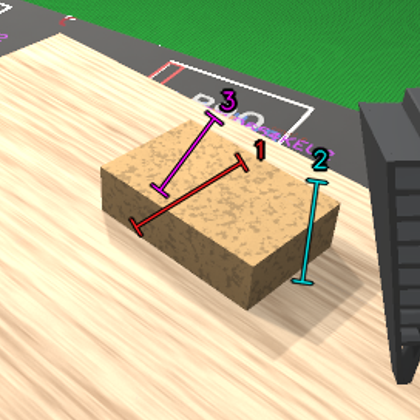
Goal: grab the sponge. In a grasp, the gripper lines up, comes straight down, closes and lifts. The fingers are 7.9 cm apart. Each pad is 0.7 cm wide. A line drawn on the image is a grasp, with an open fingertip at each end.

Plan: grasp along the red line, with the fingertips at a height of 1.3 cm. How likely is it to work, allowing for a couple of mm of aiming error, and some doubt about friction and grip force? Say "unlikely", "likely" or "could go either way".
likely
